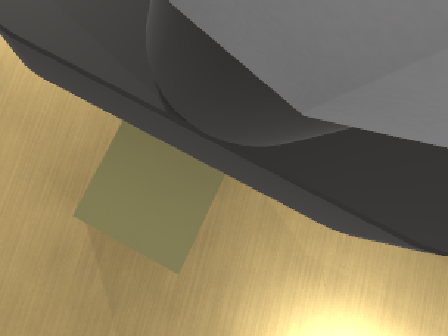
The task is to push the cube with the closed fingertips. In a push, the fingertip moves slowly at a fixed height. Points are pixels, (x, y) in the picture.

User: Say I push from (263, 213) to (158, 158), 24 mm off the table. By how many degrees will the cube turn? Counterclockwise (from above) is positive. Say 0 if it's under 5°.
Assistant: 23

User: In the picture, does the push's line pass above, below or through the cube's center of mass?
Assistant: Above it

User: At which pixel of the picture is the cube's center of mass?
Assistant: (148, 189)

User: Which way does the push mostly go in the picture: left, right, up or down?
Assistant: left
